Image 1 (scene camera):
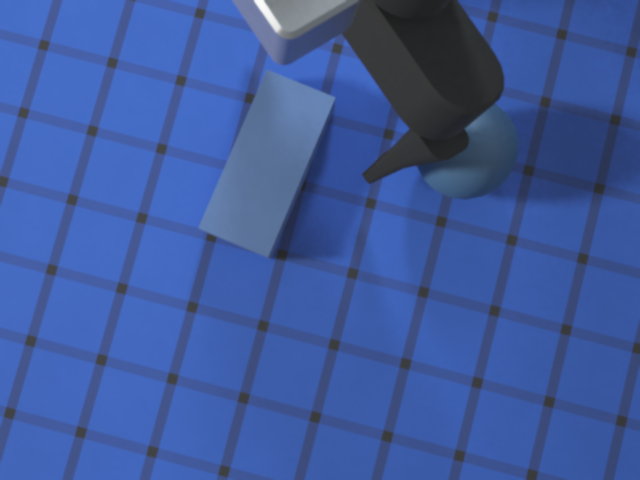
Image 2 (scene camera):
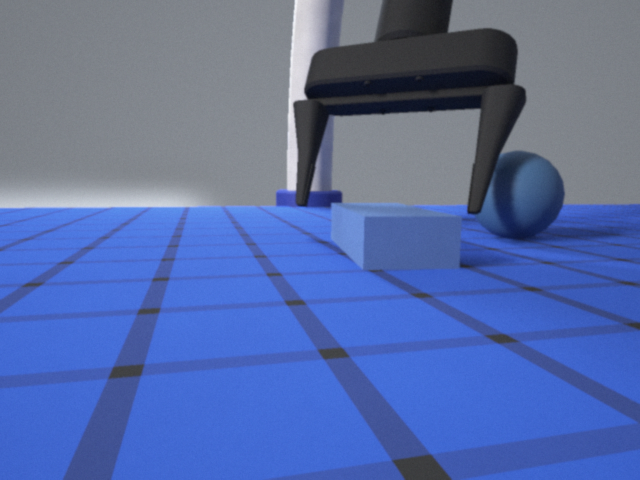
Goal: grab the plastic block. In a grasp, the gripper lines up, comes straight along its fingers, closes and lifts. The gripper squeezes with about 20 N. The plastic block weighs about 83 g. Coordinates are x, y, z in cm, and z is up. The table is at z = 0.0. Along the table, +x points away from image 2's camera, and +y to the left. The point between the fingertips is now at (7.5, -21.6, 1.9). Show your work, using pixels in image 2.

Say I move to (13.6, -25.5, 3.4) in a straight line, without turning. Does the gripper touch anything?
Path of the gripper's tip: (379, 209) to (422, 184)
Height above the table: 1.9 cm to 3.4 cm
After 1.8 cm, a finger hits the ball at (497, 168).
Answer: Yes
